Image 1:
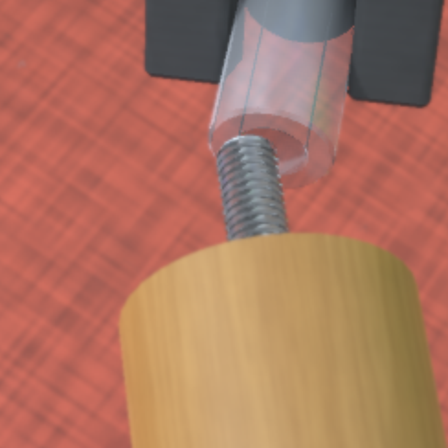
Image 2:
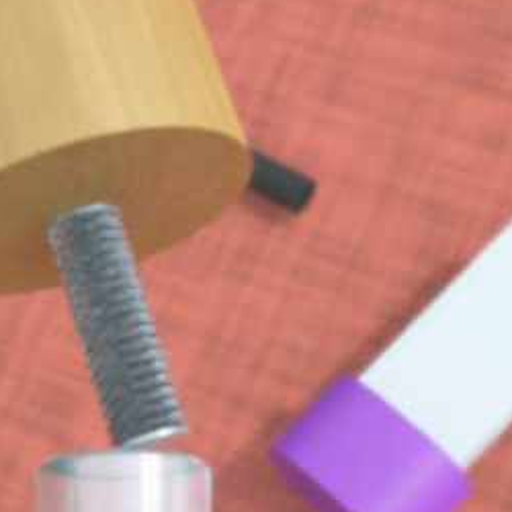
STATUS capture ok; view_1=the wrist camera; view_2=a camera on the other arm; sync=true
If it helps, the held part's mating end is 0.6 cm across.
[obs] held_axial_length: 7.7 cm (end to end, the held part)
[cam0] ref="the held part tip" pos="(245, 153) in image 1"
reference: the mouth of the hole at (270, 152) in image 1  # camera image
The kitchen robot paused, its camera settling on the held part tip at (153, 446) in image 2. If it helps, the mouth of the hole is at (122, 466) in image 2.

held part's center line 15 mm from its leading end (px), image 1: (265, 287)
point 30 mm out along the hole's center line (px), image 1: (214, 435)
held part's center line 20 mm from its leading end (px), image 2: (75, 197)
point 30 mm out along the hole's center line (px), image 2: (122, 87)
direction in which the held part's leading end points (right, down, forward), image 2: [0.29, 0.93, -0.21]
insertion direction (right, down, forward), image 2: [0.00, 0.97, -0.23]
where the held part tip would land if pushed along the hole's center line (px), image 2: (153, 463)
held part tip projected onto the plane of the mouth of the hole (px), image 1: (248, 143)
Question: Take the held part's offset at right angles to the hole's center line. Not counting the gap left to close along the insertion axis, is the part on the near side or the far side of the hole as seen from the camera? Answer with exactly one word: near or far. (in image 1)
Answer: near
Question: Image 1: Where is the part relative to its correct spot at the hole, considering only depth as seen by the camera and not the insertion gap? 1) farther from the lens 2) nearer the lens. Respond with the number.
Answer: 2
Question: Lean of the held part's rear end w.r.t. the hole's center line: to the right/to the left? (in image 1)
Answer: right
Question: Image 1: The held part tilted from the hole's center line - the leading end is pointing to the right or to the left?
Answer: left
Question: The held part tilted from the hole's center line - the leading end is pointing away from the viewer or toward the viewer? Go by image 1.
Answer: away
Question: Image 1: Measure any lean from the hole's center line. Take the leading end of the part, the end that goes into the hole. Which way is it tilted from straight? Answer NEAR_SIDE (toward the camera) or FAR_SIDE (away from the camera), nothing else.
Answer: FAR_SIDE
